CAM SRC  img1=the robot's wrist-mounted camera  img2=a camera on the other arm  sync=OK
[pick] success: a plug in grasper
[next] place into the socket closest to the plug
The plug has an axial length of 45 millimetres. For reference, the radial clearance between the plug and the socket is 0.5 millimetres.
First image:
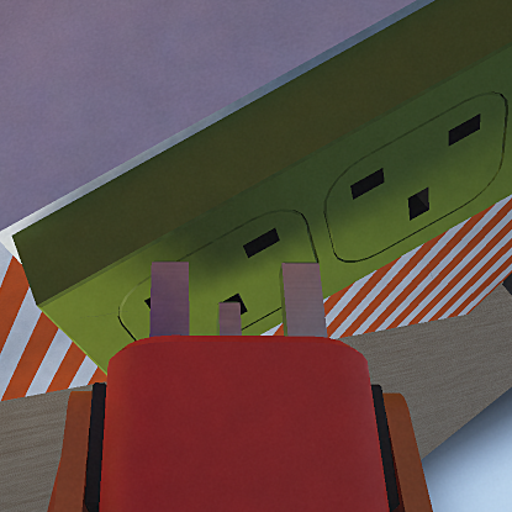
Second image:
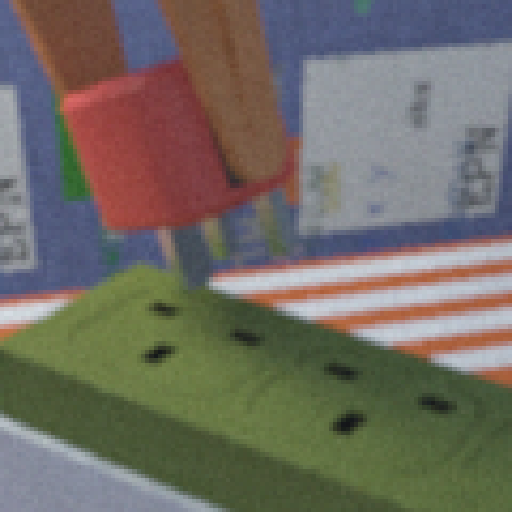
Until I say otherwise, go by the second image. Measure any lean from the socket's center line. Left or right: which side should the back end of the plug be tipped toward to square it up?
Right
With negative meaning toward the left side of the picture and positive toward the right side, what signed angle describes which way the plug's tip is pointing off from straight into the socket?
+20°
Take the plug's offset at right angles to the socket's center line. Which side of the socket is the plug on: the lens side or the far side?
the far side
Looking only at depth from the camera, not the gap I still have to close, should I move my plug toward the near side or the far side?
Toward the near side.
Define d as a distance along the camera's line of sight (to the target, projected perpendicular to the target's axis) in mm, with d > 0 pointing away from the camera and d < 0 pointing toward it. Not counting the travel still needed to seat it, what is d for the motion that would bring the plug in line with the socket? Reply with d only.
-12.8
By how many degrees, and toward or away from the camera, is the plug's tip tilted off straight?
14 degrees, toward the camera.
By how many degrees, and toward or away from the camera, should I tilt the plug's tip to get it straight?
14 degrees, away from the camera.
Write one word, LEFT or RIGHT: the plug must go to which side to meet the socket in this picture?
LEFT
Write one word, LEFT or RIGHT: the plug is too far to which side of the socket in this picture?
RIGHT
